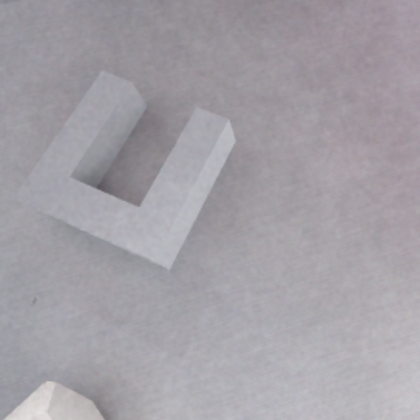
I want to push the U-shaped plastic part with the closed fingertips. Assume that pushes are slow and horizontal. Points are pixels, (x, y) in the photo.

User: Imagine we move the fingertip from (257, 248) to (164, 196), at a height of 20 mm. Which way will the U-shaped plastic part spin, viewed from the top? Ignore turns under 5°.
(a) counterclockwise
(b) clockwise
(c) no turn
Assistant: c
